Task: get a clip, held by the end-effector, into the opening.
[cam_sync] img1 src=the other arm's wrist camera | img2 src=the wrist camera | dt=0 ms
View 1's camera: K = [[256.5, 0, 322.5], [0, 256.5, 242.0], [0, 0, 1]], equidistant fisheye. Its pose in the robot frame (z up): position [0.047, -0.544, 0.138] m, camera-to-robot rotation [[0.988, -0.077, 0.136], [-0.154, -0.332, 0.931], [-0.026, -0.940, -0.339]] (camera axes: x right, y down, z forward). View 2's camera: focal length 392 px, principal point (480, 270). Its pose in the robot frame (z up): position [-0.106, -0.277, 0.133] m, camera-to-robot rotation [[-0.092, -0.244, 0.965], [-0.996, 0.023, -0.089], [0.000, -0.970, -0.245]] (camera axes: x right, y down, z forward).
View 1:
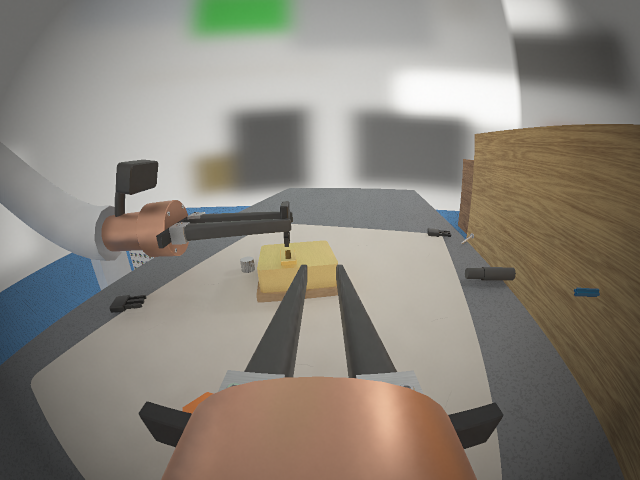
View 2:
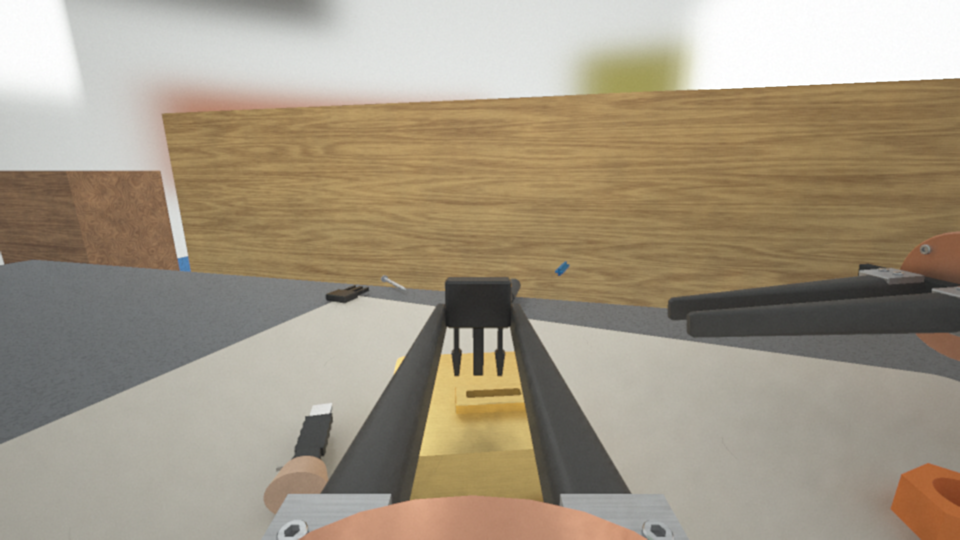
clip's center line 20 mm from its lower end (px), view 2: (478, 330)
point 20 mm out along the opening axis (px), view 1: (286, 236)

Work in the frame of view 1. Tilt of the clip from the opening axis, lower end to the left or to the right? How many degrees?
0.0°
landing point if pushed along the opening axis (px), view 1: (288, 252)
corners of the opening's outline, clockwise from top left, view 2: (465, 390), (519, 387), (522, 395), (466, 398)
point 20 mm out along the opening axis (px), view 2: (493, 351)
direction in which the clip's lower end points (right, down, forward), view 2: [0.00, 0.97, 0.24]
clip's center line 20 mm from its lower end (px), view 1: (286, 225)
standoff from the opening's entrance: 9.5 mm
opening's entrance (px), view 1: (288, 254)
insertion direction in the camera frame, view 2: [0.00, 0.97, 0.24]
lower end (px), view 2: (478, 373)
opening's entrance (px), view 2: (493, 392)
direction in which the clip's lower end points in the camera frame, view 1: [0.03, 0.94, 0.34]
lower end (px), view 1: (287, 243)

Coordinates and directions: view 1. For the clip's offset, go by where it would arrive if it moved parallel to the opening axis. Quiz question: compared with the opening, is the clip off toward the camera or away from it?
Away from it

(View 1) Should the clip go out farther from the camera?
No
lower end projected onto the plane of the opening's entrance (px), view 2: (478, 393)
